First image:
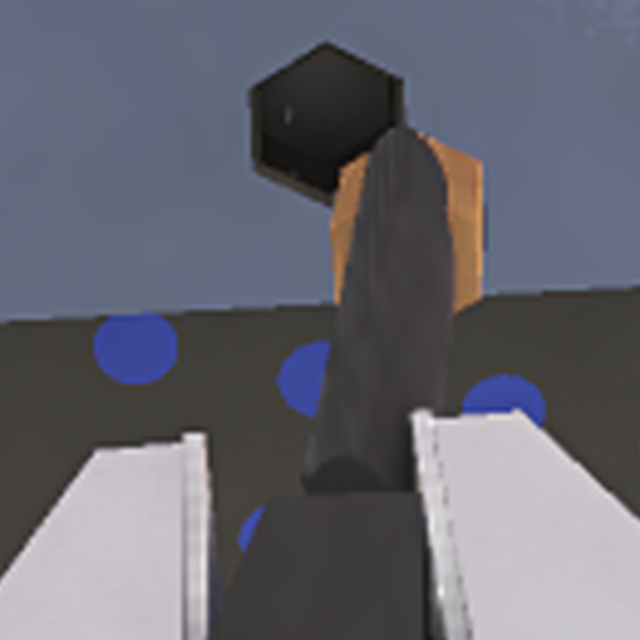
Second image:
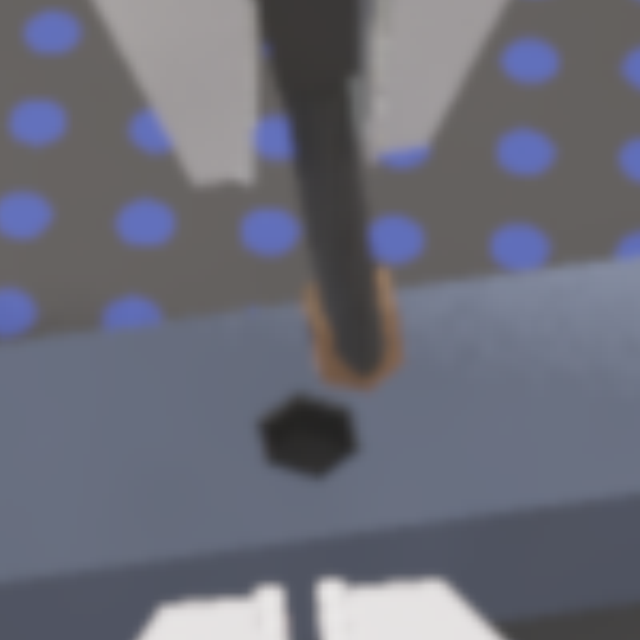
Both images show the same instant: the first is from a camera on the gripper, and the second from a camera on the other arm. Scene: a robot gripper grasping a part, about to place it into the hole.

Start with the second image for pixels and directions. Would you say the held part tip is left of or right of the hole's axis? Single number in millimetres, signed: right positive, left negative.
4.3
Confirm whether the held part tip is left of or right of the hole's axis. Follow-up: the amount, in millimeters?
4.3 mm right
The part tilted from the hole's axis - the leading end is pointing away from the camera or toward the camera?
Away
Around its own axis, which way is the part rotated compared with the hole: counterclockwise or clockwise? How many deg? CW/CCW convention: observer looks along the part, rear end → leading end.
2.6 degrees counterclockwise
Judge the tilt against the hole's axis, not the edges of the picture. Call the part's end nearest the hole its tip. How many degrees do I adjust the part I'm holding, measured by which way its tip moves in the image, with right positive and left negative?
-7.8°
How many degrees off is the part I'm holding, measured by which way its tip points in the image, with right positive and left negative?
7.8°
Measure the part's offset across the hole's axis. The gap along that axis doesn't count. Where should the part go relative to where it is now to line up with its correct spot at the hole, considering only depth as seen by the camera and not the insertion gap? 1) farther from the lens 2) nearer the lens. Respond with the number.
2
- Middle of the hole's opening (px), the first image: [327, 126]
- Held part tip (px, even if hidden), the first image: [414, 198]
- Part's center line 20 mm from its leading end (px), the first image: [389, 358]
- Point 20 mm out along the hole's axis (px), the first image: [346, 265]
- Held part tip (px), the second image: [358, 356]
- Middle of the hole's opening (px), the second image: [308, 435]
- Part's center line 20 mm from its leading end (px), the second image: [335, 218]
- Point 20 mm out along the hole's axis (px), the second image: [314, 301]
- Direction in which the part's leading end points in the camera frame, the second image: [0.17, 0.48, 0.86]
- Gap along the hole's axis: 11.3 mm
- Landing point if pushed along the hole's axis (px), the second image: [354, 429]
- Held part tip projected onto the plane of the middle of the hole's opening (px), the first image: [400, 123]
